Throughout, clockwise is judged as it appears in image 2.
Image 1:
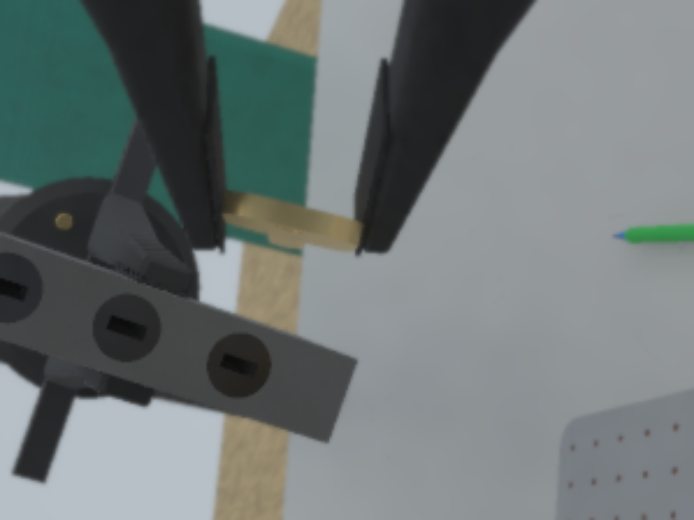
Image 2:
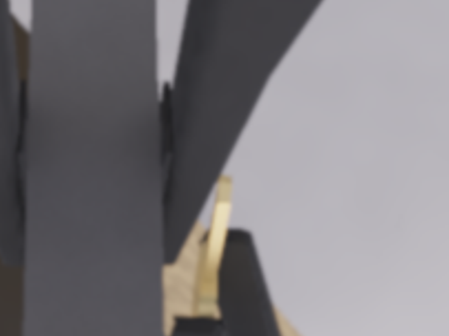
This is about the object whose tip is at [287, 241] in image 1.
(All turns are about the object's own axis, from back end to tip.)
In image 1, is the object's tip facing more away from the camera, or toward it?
Away
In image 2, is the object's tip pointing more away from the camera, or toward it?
Toward
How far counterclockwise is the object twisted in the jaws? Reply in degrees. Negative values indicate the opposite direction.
+13
